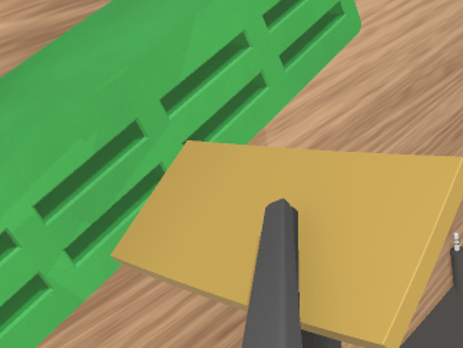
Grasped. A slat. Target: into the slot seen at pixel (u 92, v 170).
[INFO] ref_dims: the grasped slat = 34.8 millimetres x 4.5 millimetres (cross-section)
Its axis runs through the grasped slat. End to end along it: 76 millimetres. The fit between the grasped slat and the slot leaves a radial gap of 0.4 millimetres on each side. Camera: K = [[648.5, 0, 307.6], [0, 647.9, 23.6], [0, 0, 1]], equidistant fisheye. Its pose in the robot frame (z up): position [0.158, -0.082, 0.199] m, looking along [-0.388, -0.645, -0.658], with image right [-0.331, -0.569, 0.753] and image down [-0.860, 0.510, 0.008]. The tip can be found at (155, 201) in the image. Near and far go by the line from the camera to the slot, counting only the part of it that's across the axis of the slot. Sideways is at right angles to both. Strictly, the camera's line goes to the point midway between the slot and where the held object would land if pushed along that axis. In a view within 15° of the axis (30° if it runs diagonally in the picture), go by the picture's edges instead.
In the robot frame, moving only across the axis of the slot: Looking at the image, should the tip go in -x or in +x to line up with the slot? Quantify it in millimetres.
+x, 9.1 mm
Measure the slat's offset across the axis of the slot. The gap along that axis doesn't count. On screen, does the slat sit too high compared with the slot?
No
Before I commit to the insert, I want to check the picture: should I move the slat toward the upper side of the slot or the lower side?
Move it toward the upper side in the picture.
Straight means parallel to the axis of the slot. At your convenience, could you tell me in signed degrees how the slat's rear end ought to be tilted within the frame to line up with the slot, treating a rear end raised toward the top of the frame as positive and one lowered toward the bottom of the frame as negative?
-4°
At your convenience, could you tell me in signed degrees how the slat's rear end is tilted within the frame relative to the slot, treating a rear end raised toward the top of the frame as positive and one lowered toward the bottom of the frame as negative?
+4°
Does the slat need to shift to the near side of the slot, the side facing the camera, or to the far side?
near
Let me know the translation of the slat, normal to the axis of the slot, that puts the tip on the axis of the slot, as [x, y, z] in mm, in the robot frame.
[9.1, 3.9, 0.0]
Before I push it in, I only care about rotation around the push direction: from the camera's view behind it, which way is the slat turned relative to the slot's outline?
Counterclockwise
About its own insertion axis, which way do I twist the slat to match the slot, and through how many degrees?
Clockwise, through 14 degrees.
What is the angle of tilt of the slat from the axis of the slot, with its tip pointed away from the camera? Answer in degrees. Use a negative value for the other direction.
+4
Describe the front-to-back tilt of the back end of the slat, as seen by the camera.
Leaning toward the camera
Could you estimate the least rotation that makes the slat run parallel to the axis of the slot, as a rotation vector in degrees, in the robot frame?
[-2, -5, 0]
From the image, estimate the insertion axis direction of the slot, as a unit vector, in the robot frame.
[0.00, 0.00, -1.00]
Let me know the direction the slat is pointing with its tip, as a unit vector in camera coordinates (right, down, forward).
[-0.73, 0.08, 0.67]
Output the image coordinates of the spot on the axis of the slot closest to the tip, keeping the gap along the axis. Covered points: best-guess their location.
(126, 183)
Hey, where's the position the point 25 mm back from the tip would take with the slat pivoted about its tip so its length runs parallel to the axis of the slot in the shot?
(224, 226)
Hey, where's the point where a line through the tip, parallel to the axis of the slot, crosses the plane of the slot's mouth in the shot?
(120, 188)
